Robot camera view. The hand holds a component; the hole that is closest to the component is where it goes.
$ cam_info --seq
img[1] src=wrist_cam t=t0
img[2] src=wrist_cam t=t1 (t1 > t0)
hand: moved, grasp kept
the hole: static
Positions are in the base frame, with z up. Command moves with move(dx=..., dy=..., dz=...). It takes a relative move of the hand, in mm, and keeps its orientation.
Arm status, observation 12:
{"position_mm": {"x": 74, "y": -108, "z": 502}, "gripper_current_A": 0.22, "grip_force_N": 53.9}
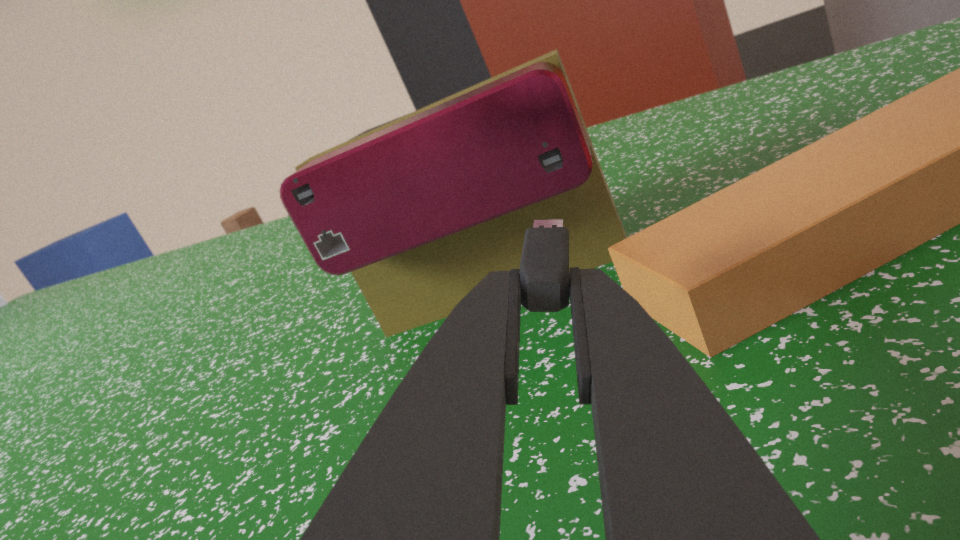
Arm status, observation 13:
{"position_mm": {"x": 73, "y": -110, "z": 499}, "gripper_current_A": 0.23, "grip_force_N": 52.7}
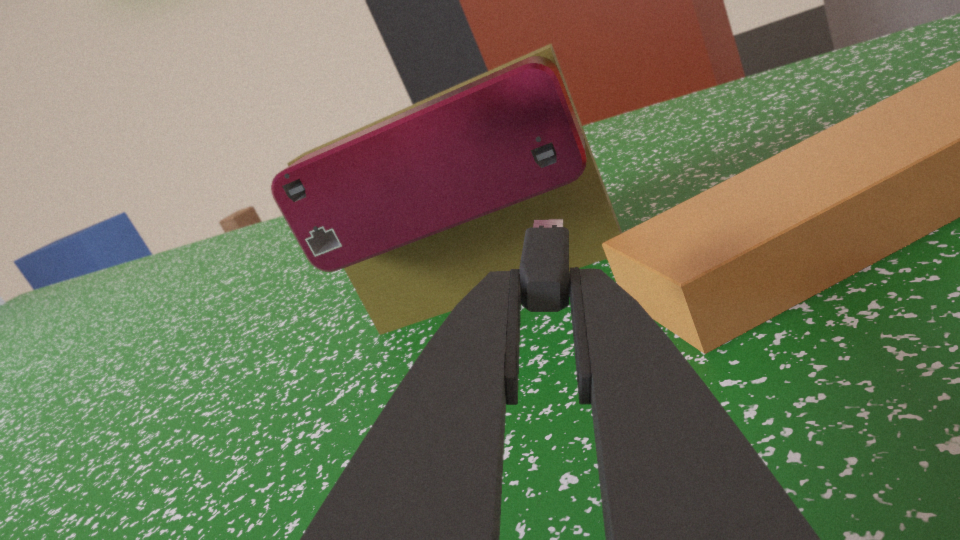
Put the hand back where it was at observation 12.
move(dx=1, dy=2, dz=3)
